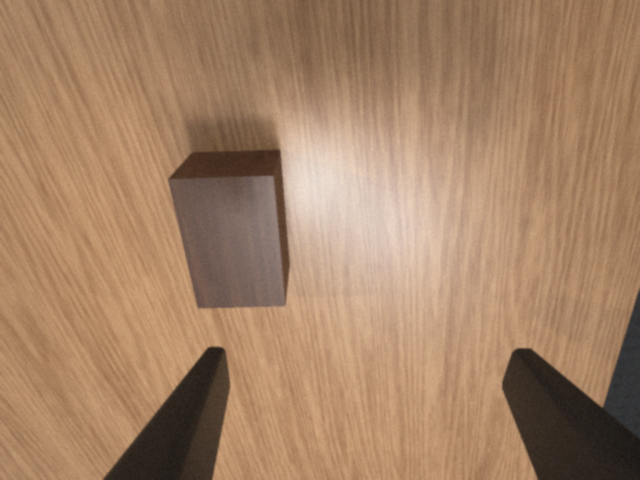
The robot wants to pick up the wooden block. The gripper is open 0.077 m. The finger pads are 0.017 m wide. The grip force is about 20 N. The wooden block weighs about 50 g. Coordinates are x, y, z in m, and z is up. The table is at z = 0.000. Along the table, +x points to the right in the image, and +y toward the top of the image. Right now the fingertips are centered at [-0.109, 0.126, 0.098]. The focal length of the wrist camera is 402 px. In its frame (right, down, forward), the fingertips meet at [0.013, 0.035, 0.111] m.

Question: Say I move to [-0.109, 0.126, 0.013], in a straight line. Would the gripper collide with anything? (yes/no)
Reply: yes

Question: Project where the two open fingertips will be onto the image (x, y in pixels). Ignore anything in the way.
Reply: [264, 225] and [431, 226]

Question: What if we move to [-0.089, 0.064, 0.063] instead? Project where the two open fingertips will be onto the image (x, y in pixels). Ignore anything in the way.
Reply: [306, 407] and [486, 408]

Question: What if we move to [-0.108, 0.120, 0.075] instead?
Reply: [244, 327] and [475, 328]

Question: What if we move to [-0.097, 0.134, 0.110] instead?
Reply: [263, 379] and [583, 380]

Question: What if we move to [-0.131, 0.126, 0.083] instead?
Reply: [165, 331] and [416, 332]
